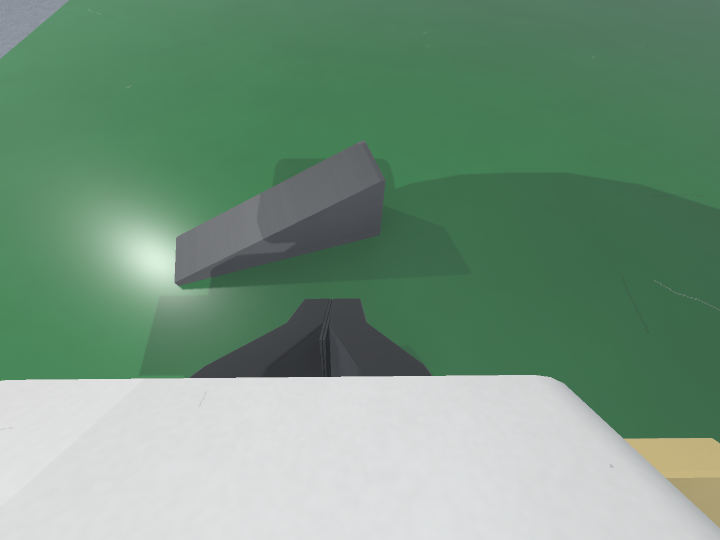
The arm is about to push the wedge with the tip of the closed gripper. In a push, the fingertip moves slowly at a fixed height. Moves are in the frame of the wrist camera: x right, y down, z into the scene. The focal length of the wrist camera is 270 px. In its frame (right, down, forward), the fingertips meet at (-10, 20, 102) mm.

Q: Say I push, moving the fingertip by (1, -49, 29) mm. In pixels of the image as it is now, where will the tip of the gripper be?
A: (340, 210)

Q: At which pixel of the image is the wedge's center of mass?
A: (302, 215)

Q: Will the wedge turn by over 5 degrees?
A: Yes
